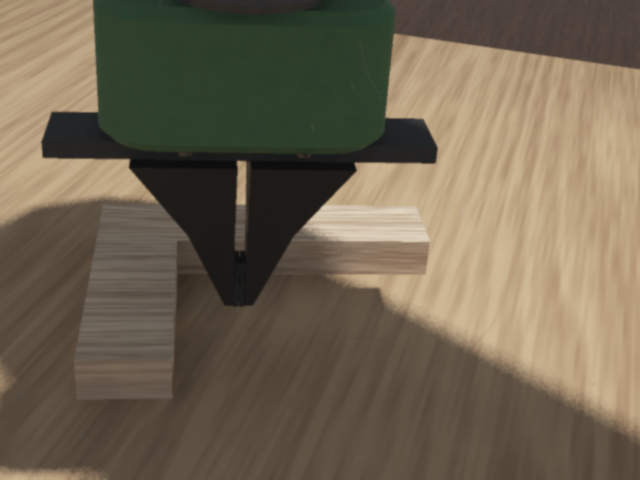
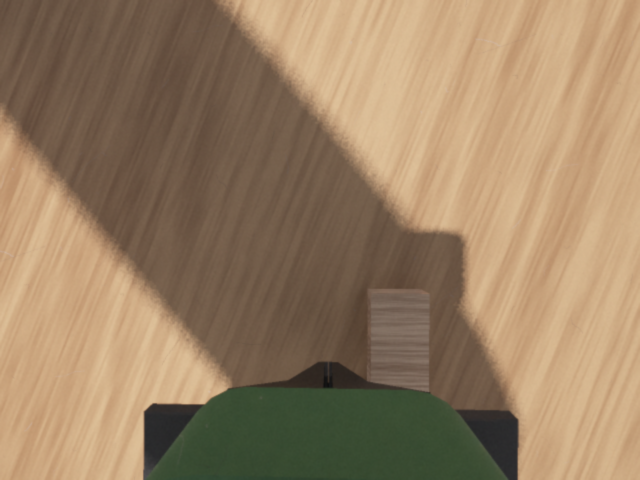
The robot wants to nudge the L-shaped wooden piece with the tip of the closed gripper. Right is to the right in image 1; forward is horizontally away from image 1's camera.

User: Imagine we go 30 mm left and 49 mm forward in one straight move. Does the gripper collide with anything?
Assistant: Yes.
